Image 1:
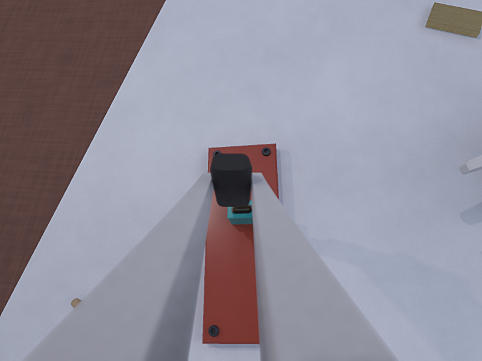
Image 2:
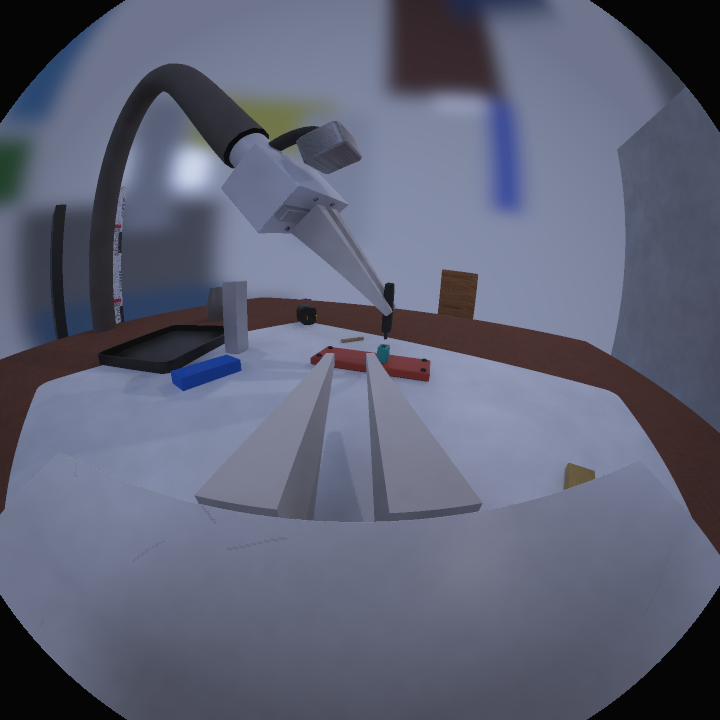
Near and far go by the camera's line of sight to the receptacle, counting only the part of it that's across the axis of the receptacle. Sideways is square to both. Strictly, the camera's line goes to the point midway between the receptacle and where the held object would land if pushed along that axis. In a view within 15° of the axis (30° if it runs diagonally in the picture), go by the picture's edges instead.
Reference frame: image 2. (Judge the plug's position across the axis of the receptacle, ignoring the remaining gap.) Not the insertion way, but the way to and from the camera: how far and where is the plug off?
3.0 mm too far from the camera

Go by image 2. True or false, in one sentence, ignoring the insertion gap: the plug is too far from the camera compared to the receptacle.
True, it is too far from the camera.

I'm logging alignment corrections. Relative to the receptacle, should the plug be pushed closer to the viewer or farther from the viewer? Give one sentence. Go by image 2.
It should be pushed closer to the viewer.

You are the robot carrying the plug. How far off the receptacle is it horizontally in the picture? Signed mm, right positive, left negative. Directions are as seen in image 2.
+1.0 mm

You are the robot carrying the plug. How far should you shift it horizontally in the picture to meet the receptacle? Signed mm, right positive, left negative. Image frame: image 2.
-1.0 mm

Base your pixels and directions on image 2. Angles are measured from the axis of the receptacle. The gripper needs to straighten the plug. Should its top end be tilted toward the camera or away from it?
away

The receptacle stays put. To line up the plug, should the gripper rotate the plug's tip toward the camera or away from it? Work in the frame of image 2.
Rotate the tip 7° toward the camera.
